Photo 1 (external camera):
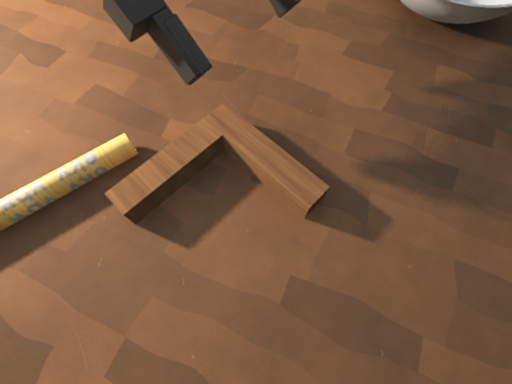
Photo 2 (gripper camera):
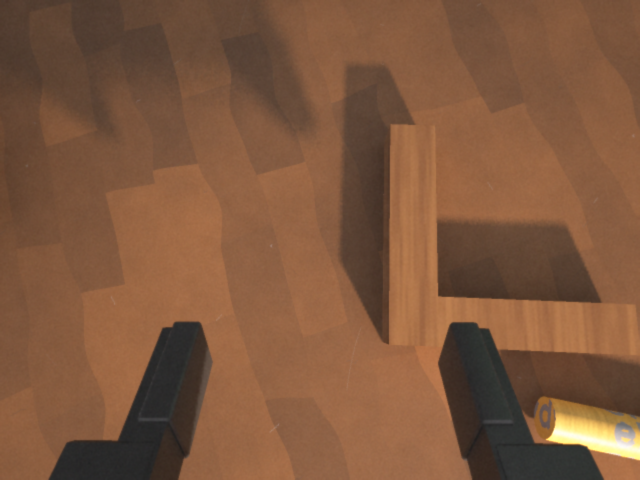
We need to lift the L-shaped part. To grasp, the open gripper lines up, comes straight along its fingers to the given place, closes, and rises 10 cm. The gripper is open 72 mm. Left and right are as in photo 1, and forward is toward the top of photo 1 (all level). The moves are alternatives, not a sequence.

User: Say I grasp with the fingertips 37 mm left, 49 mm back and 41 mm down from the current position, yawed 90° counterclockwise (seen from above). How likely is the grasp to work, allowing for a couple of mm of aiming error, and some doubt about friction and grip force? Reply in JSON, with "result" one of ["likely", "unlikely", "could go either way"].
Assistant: {"result": "likely"}

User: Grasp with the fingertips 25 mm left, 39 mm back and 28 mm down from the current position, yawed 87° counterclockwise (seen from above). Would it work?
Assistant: No.

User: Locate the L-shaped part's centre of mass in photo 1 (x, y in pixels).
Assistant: [220, 163]
